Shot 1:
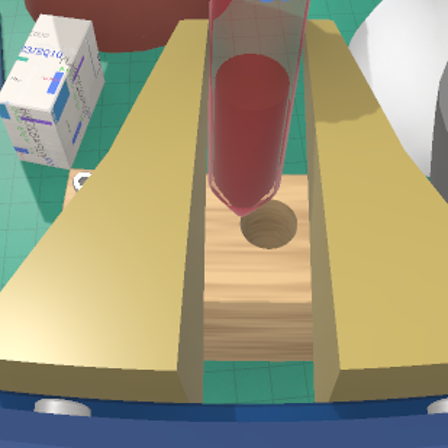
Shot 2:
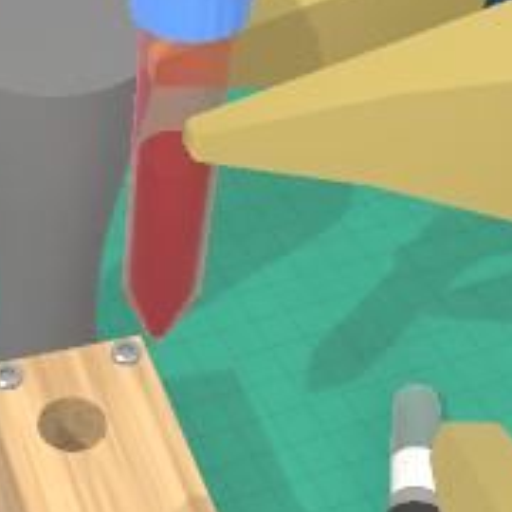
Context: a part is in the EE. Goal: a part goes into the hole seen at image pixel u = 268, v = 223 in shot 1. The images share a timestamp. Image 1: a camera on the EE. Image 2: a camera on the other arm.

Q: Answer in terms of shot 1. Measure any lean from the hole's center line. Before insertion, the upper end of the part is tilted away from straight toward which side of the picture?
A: Right
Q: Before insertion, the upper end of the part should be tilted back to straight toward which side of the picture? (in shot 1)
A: Left
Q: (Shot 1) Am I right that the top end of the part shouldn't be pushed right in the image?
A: Yes
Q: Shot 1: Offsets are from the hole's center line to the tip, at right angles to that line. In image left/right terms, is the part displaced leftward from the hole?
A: Yes
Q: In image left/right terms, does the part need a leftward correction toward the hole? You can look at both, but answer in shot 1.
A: No
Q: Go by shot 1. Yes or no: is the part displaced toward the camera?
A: Yes
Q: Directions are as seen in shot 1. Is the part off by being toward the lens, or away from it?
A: Toward the lens, 14 mm.
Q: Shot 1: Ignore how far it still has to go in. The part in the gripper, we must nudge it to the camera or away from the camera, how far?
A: Away from the camera, 14 mm.
